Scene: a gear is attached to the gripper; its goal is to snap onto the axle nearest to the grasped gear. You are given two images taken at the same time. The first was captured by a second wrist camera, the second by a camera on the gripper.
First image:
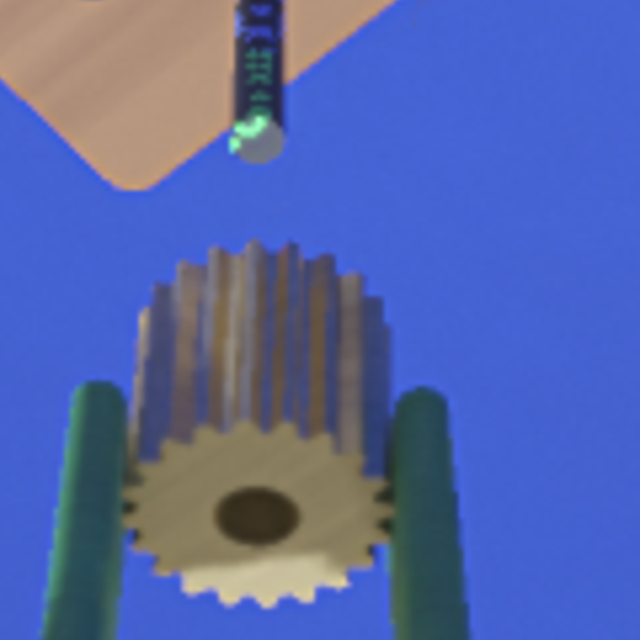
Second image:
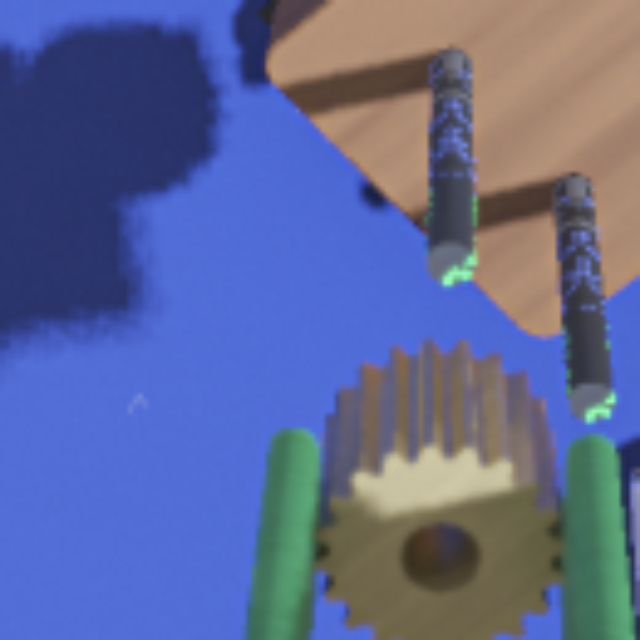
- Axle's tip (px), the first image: (257, 140)
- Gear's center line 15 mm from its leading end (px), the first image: (259, 461)
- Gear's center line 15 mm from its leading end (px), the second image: (439, 521)
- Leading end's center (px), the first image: (264, 335)
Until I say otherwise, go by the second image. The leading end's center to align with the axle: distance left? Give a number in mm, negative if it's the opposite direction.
-0.9
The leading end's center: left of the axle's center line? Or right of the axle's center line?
Left
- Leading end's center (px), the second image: (437, 441)
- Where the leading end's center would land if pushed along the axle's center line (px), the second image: (441, 260)
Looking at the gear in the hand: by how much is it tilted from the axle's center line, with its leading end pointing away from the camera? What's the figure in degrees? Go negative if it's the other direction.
+8
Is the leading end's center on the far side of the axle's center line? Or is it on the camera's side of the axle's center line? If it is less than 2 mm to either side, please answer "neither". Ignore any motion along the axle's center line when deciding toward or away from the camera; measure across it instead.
neither
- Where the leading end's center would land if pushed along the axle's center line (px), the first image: (267, 145)
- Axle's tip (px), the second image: (450, 264)
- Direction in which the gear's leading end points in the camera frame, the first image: [0.05, -0.51, 0.86]
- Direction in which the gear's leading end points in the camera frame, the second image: [0.01, -0.25, 0.97]
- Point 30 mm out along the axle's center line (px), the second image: (448, 429)
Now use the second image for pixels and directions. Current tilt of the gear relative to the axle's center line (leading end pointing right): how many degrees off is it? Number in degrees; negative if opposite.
-1
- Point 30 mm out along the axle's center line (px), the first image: (254, 314)
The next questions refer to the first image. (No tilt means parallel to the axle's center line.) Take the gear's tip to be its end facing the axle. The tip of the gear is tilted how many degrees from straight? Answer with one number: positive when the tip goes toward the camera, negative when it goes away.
+8°
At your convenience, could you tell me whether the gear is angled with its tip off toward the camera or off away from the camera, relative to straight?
Toward
